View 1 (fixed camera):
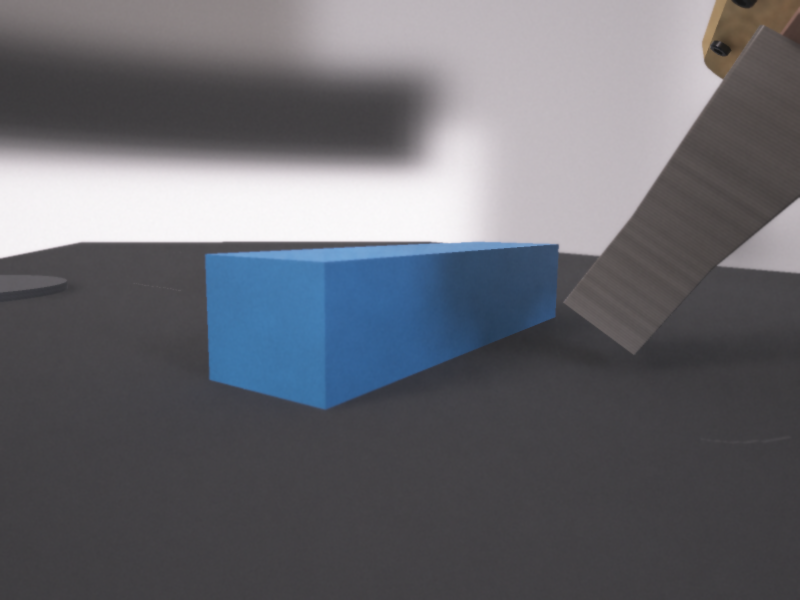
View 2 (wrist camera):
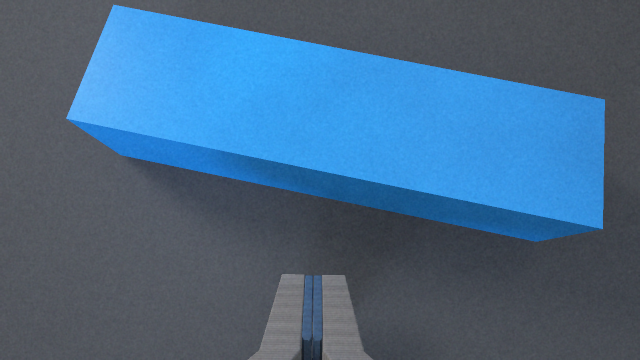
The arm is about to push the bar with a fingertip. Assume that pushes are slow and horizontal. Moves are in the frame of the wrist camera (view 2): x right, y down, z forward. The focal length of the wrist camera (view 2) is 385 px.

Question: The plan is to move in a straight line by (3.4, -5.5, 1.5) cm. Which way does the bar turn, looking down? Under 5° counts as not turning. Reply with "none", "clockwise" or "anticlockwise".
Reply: anticlockwise
